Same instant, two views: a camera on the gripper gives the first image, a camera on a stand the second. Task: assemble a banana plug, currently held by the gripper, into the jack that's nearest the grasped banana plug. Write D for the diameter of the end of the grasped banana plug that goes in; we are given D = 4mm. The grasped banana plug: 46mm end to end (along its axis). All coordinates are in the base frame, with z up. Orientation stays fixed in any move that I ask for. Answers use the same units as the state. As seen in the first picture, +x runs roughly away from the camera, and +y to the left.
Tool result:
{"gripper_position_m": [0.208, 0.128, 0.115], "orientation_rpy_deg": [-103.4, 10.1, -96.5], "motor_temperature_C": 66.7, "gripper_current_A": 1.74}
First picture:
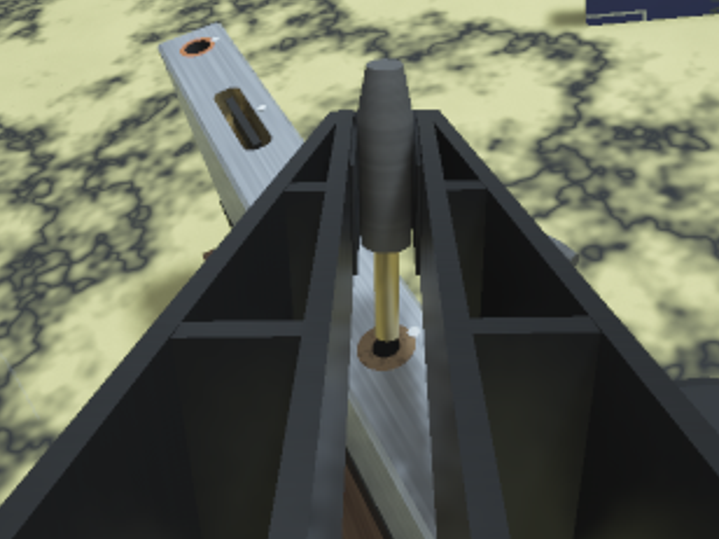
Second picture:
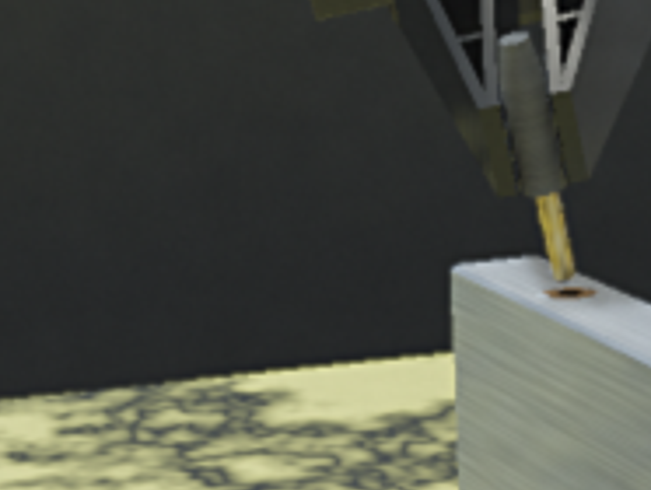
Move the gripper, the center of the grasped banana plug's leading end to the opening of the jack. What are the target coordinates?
[0.208, 0.129, 0.112]
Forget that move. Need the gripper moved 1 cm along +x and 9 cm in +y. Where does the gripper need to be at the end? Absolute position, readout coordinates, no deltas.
[0.218, 0.218, 0.115]
